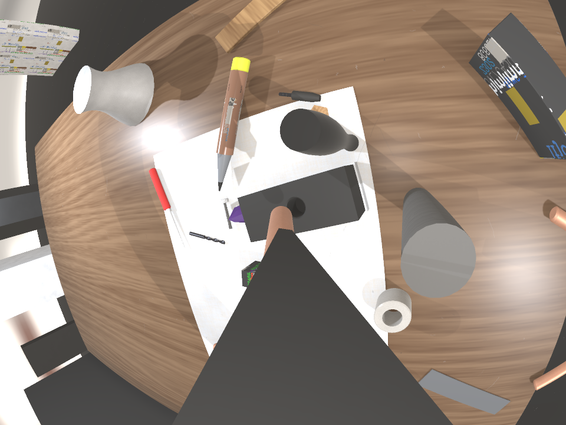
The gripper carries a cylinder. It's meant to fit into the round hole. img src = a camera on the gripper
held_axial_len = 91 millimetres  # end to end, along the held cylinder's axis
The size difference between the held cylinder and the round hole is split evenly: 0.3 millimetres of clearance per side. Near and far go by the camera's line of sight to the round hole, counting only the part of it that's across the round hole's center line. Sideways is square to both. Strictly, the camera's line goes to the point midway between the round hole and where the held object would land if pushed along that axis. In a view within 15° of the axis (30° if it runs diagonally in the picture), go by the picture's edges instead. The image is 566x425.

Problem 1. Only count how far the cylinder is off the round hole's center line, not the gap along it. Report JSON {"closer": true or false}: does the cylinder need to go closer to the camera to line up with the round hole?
{"closer": true}
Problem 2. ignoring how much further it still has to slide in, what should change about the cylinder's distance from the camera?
make it closer
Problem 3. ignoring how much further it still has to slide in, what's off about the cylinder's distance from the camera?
it's too far
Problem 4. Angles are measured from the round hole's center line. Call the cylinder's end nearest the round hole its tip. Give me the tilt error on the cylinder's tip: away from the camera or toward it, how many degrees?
Away from the camera, 21°
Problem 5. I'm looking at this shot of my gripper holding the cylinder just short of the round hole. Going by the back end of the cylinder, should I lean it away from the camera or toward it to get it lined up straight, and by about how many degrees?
Away from the camera, 21°
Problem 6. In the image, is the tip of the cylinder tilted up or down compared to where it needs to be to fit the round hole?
up
